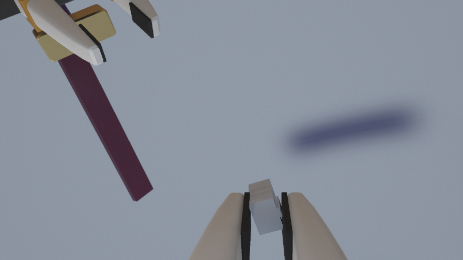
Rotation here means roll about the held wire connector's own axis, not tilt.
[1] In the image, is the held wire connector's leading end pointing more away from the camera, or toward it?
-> Away

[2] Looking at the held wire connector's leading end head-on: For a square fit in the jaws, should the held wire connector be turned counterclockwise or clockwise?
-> Counterclockwise

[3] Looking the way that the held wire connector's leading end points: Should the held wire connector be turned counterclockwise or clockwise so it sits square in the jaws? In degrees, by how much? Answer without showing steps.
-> Clockwise, 16 deg
